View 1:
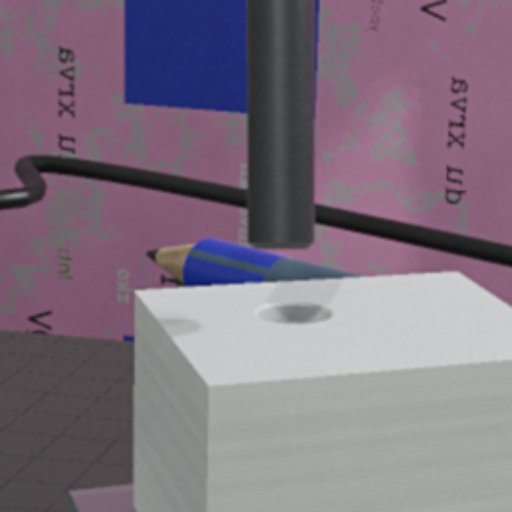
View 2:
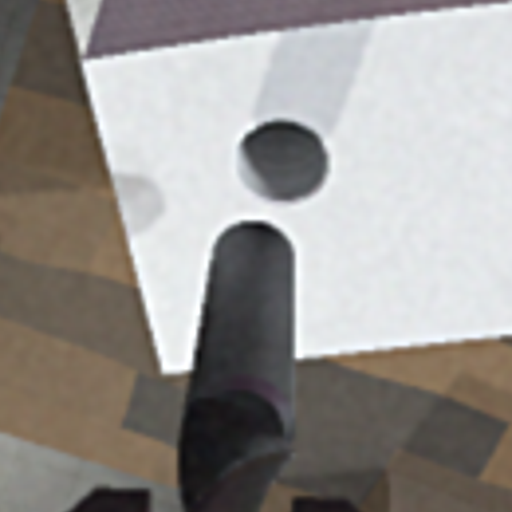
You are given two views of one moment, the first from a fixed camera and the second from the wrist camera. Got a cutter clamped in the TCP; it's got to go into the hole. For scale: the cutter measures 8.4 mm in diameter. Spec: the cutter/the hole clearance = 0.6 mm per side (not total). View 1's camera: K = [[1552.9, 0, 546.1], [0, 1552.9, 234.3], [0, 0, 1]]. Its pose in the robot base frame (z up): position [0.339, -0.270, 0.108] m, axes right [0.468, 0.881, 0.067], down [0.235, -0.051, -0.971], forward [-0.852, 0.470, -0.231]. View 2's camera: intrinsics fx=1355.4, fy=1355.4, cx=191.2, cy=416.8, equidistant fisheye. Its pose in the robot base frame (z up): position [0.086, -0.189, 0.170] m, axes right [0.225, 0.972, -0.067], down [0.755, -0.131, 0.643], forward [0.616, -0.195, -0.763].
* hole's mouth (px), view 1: (294, 312)
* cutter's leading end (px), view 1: (281, 249)
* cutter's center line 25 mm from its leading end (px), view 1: (280, 50)
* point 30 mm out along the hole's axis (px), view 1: (300, 85)
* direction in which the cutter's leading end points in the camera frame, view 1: [0.00, 1.00, 0.00]
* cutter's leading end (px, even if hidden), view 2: (253, 257)
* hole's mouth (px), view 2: (280, 163)
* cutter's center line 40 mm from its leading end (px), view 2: (236, 444)
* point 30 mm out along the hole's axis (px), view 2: (276, 338)
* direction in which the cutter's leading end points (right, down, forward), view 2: [0.07, -0.44, 0.89]
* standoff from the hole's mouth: 9.9 mm
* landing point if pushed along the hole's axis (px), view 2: (256, 205)
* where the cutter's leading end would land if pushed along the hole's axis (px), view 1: (279, 324)

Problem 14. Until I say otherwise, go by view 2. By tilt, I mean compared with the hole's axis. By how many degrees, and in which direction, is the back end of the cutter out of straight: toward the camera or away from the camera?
13.8°, toward the camera

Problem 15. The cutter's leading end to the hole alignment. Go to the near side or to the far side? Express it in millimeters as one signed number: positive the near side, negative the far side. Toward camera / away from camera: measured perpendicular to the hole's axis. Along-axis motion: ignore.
5.2
